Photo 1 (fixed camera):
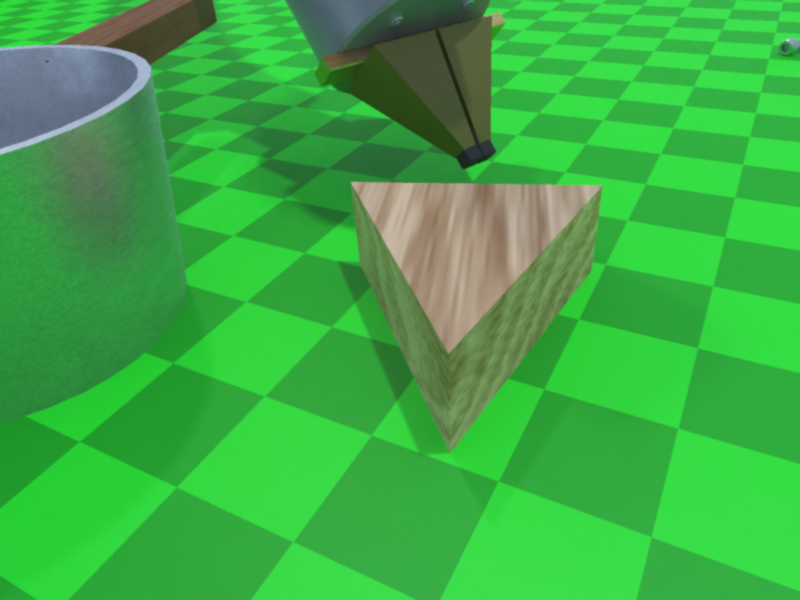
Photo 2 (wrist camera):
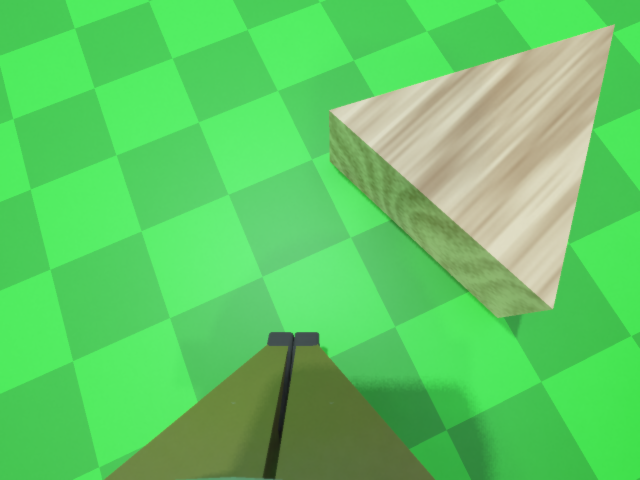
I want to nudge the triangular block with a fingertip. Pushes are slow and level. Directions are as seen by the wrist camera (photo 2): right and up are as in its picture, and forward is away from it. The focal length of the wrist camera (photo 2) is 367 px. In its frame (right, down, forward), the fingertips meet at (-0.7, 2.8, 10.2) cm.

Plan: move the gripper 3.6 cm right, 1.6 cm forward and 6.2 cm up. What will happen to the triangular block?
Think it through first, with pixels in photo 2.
The push goes from (294, 340) to (409, 134).
In photo 2, it goes mostly up.
The center of mass is at (476, 163).
The push's line passes left of the center of mass.
Pushing up, left of the center of mass, turns it clockwise.
Answer: It slides, and turns clockwise by about 20° (seen from above).

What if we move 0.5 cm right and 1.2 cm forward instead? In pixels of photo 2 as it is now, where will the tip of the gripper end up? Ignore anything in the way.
(313, 330)
